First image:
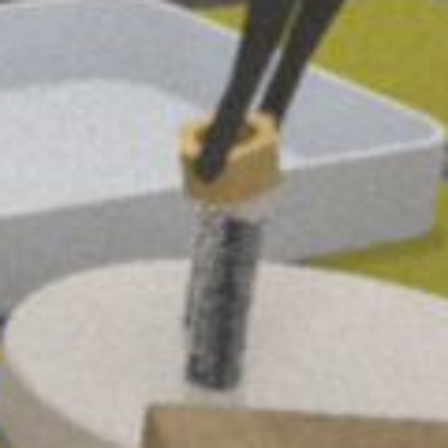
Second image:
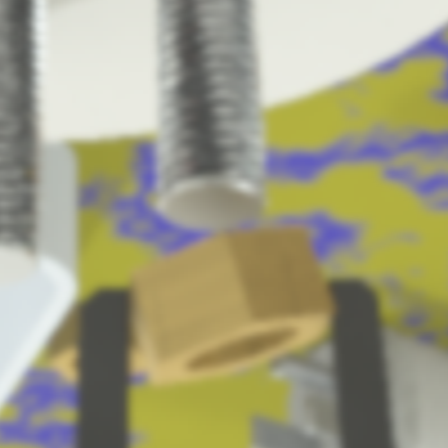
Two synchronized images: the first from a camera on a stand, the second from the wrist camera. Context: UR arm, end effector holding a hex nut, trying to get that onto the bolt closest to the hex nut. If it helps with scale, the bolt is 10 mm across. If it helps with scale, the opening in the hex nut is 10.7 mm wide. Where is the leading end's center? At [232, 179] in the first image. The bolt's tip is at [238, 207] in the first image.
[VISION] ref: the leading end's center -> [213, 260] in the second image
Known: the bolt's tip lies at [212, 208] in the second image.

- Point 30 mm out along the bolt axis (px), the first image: [265, 34]
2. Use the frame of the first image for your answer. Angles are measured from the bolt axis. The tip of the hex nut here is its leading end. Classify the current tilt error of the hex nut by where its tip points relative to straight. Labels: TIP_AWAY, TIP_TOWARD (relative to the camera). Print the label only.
TIP_AWAY
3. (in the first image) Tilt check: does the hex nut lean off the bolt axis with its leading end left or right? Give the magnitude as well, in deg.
15 deg right
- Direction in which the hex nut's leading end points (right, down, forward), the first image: [0.16, 0.90, 0.40]
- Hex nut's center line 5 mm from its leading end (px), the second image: [230, 312]
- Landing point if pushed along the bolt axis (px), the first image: [228, 204]
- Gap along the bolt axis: 0.0044 m
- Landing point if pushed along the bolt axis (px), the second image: [212, 217]
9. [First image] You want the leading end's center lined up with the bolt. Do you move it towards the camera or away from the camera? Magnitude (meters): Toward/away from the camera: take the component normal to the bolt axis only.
0.0007 m towards
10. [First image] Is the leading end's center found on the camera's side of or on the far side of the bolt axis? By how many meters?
0.0007 m to the far side
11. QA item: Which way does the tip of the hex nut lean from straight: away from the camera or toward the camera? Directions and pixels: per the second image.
The tip leans 11° toward the camera.
